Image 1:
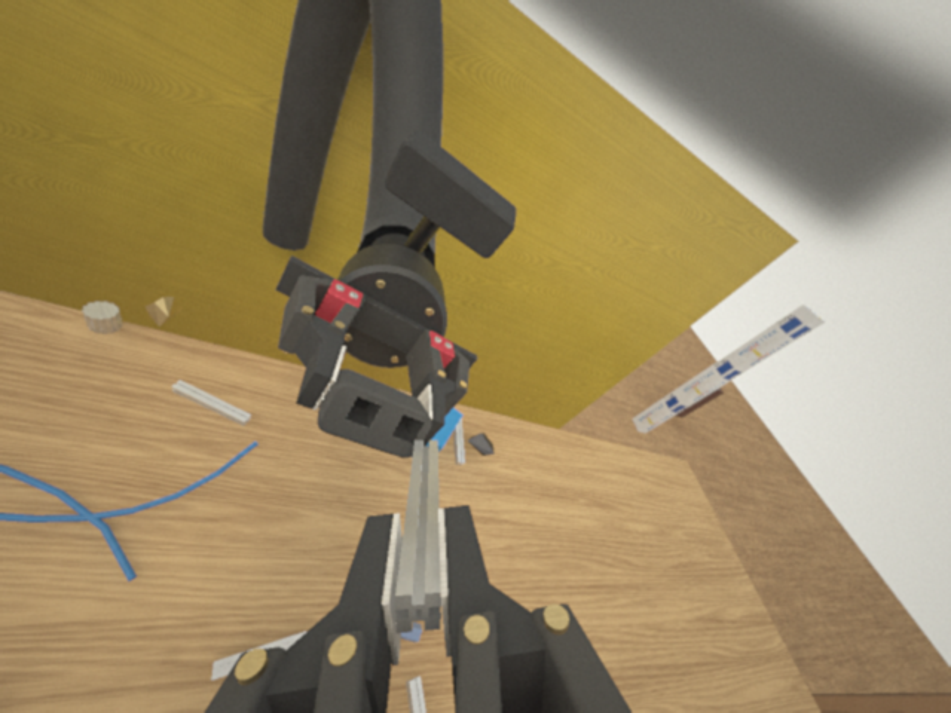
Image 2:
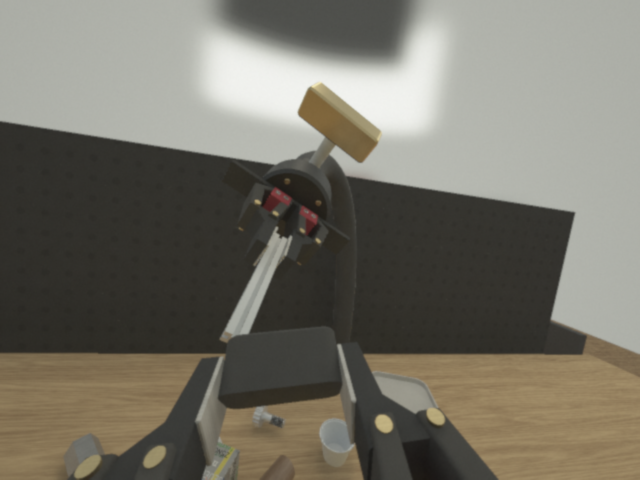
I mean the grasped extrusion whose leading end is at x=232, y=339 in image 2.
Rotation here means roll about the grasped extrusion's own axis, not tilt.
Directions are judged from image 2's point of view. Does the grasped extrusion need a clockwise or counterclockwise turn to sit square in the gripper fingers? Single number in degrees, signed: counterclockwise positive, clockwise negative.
-5

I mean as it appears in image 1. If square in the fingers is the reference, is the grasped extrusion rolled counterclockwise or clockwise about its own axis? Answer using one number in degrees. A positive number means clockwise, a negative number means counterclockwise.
5
